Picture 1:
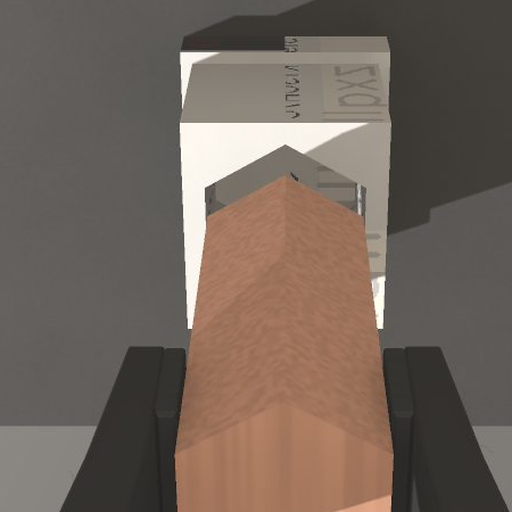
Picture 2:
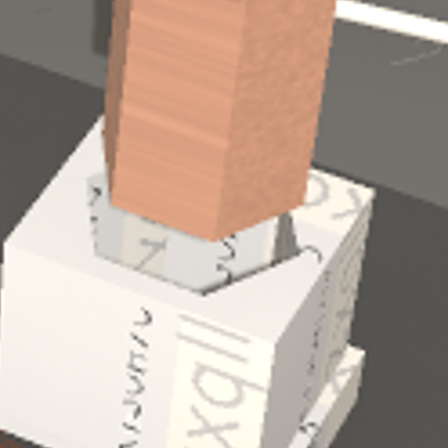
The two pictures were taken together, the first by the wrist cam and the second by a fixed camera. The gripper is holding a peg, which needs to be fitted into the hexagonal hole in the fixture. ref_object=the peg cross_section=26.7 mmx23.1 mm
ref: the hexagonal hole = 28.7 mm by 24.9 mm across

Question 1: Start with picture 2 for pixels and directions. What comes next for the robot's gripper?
It's lined up and straight, so slide it straight in.

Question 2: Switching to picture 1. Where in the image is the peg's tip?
[285, 256]

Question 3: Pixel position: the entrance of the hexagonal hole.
[285, 230]

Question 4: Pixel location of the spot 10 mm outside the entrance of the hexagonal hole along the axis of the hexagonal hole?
[285, 258]

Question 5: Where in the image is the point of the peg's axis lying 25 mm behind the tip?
[284, 341]

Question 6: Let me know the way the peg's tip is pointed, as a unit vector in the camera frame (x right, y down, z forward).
[0.00, -0.45, 0.89]

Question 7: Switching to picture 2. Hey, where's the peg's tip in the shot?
[201, 168]

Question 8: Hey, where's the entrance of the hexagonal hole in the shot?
[190, 216]

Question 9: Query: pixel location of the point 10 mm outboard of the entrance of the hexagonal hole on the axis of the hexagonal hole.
[198, 154]

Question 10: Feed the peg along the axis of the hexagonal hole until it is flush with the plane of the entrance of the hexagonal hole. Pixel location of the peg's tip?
[195, 217]

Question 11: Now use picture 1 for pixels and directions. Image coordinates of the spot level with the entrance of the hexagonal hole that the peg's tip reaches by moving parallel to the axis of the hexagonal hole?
[285, 233]

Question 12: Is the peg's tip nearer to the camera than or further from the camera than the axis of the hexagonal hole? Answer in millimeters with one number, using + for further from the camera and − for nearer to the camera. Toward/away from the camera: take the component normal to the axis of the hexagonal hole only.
0.6
